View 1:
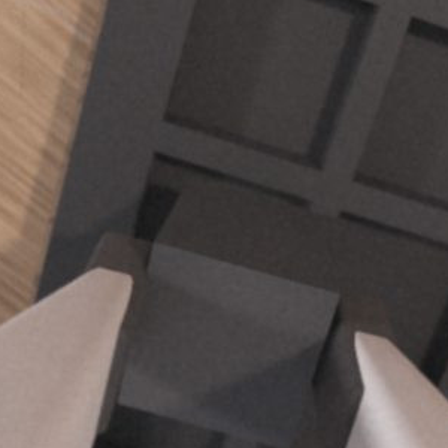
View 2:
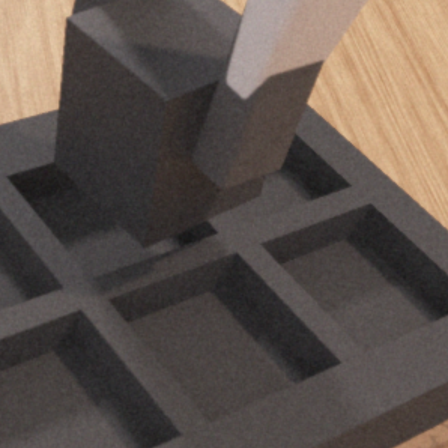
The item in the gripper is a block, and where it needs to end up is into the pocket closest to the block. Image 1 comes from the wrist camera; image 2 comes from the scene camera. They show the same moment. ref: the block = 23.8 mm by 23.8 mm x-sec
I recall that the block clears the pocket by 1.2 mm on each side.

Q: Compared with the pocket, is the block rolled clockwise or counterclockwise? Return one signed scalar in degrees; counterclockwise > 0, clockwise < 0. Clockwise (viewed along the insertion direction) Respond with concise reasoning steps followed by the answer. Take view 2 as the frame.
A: Across its leading end, its midline runs from (97, 204) to (212, 155)
Matched to the pocket, that would run from (95, 202) to (214, 157)
So it's rolled about 3° counterclockwise
Answer: 3
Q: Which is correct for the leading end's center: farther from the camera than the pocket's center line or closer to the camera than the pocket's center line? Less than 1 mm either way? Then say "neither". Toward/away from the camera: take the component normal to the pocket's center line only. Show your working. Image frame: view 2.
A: View 2: leading end at (156, 179), pocket at (111, 204)
View 1: leading end at (248, 269), pocket at (210, 251)
Let g be the gap along the axis, d the offset away from view 2's camera, and s the offset to the right in view 2
s ≈ 6.1 mm
In view 2 it looks 5.7 mm out along the axis: 0.76 g + 0.65 d - 0.01 s = 5.7
In view 1 it looks 1.4 mm out along the axis: 0.32 g - 0.71 d - 0.63 s = 1.4
Solving: g = 10.0 mm, d = -2.9 mm
Answer: closer
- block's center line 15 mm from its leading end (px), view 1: (236, 309)
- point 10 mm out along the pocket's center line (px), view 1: (205, 271)
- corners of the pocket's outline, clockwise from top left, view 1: (153, 150), (312, 200), (262, 344), (112, 298)
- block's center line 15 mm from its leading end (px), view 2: (167, 104)
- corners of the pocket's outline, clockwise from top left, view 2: (5, 176), (130, 139), (219, 233), (90, 278)
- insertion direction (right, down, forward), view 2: [-0.17, 0.75, 0.63]
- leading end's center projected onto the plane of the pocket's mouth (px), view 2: (144, 224)
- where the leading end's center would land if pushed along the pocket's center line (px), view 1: (251, 249)
